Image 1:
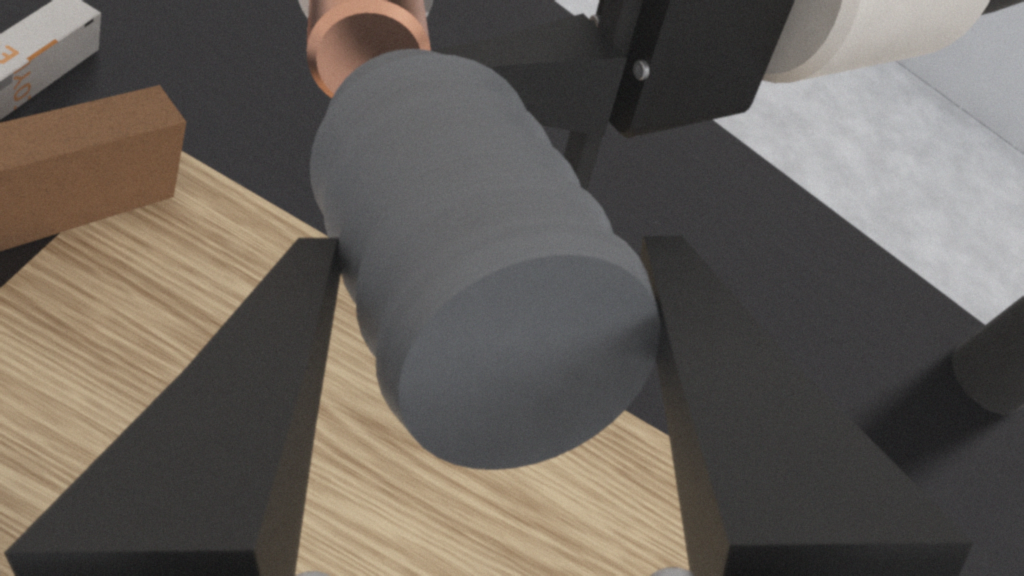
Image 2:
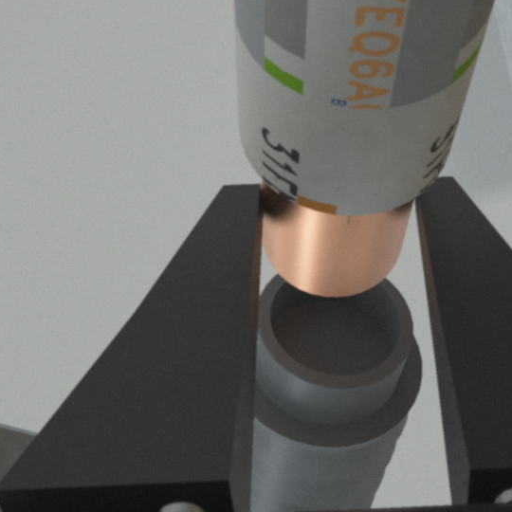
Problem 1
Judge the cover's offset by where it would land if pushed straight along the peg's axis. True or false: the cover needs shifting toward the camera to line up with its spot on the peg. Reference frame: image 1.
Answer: True

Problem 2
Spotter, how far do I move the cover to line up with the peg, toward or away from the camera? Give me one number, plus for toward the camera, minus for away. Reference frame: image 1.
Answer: +3 mm

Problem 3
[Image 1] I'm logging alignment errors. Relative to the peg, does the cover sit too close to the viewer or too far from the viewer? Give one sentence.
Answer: It sits too far from the viewer.

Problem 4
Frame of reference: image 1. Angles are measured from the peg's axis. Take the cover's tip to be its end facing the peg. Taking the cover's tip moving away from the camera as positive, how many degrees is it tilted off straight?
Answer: 4°

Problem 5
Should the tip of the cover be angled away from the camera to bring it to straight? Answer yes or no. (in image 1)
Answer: no

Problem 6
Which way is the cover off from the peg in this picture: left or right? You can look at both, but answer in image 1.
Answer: right

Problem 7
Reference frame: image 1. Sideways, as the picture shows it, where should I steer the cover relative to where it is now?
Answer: Further left

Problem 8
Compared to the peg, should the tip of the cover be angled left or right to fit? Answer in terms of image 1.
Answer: Right.
